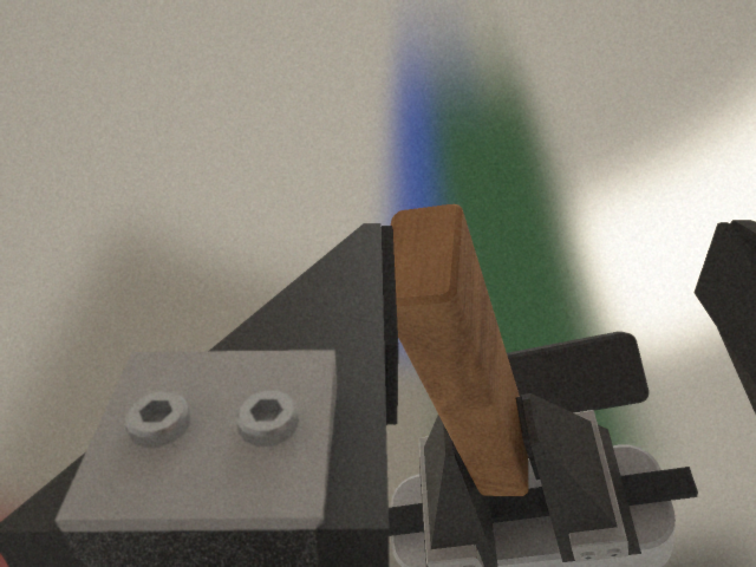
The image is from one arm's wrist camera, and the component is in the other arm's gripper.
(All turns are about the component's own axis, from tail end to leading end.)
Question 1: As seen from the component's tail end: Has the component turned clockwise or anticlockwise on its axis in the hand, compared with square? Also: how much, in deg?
anticlockwise, 9.1 deg
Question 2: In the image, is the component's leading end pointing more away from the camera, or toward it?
toward
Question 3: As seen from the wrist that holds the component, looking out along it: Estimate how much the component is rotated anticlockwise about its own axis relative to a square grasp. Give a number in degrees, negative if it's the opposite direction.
9.1
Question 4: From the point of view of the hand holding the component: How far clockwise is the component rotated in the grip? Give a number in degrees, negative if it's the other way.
-9.1
